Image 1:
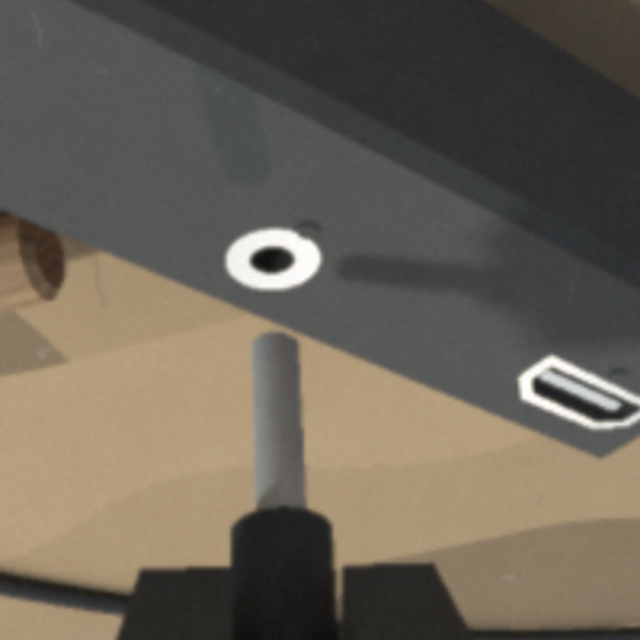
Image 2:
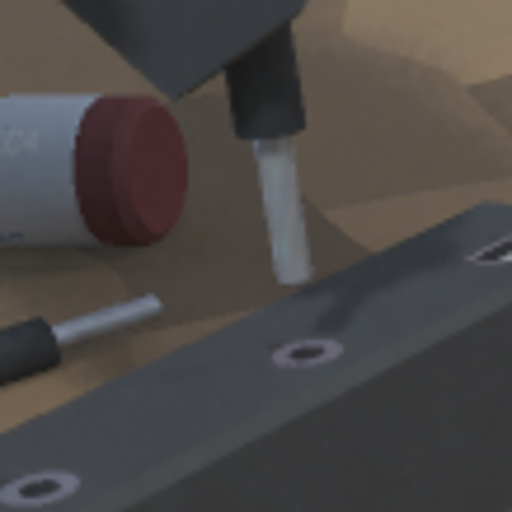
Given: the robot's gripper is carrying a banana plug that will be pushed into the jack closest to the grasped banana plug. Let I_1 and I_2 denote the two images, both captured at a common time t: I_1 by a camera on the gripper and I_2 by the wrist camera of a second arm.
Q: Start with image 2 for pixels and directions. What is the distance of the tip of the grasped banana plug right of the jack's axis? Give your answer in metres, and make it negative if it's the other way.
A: 0.0000
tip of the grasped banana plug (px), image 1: [274, 340]
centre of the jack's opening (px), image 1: [272, 259]
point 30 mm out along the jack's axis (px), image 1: [283, 569]
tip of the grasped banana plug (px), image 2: [295, 282]
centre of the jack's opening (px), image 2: [307, 353]
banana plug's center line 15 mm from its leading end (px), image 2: [275, 155]
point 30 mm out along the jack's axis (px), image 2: [266, 100]
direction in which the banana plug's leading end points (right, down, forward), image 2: [0.09, 0.92, 0.38]
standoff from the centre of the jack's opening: 0.0087 m
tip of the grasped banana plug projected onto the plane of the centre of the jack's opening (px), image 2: [307, 353]
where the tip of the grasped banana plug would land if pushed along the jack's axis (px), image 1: [272, 259]
